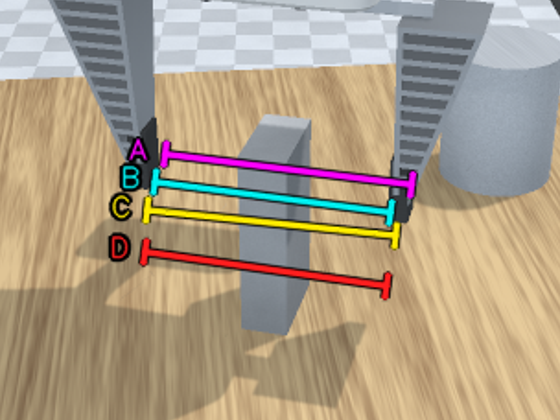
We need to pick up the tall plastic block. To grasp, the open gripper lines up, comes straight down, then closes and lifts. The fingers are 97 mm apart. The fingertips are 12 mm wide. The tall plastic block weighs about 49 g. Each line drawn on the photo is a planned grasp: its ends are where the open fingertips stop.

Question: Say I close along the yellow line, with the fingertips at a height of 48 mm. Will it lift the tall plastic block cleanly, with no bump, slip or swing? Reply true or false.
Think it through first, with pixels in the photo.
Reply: Open fingertips: (147, 210) and (395, 235)
Way in: clear.
The fingers overlap it by 29 mm from their tips.
Width at the pads: 18 mm
Once gripped, the pads press on it head-on.
Weight: about 49 g
Center of mass: (275, 225), 16 mm horizontally from the middle of where it's gripped
The pads can hold that.
Answer: true
